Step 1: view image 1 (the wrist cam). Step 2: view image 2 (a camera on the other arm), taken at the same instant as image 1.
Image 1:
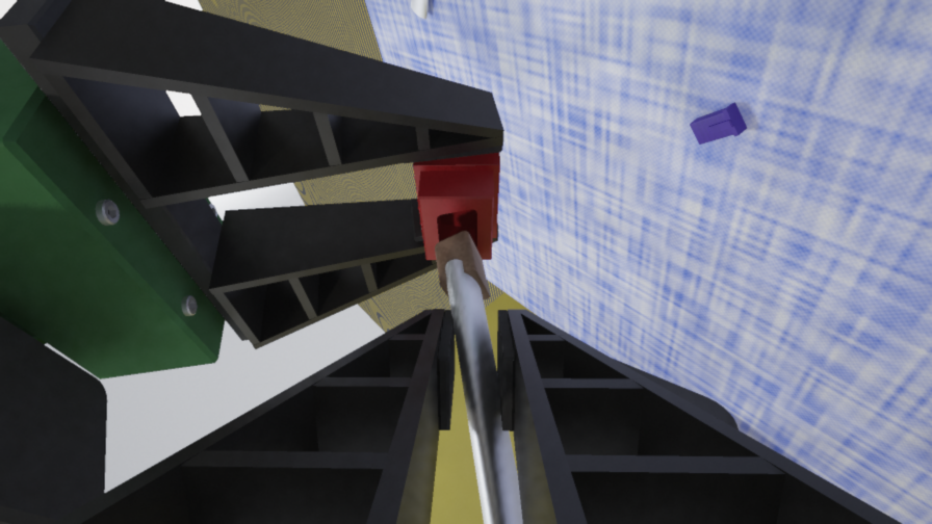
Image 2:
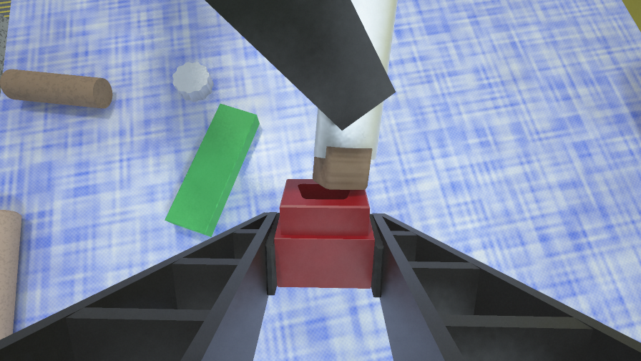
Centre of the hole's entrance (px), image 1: [457, 231]
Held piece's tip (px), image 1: [458, 250]
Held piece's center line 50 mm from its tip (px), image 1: [498, 482]
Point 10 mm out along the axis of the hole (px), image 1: [456, 266]
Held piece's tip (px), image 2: [342, 184]
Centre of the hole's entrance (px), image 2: [324, 191]
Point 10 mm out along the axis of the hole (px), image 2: [325, 155]
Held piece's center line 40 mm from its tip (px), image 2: [360, 18]
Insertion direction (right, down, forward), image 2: [0.00, 0.91, 0.41]
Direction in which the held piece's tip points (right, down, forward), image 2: [-0.09, 0.96, 0.26]
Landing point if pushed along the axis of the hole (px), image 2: [341, 191]
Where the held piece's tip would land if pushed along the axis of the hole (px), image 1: [458, 244]
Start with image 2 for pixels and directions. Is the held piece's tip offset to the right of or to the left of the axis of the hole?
Right
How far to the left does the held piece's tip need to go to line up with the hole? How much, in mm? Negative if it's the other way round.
5
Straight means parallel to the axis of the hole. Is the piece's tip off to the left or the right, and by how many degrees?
The left, 5°
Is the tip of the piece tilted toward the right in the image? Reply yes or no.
no
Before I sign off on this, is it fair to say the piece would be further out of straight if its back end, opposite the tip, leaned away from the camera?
Yes
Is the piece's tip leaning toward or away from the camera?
It's leaning toward the camera.
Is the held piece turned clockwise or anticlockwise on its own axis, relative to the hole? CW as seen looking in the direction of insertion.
Anticlockwise
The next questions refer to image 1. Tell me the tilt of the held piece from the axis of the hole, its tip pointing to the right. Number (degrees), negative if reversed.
-10
